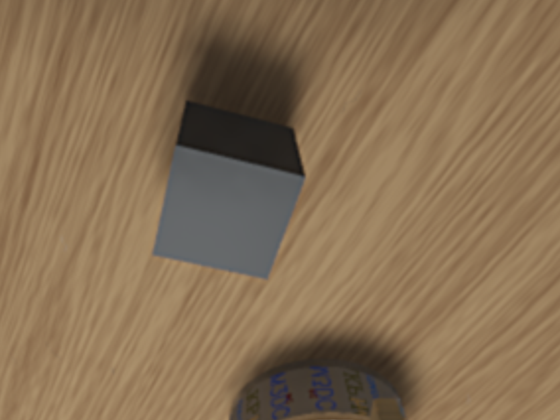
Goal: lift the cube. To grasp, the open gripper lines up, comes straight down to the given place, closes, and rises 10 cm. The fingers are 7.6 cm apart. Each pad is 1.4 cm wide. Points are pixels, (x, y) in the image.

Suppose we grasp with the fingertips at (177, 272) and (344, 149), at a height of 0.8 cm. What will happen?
A finger catches its edge, and pushes it aside.
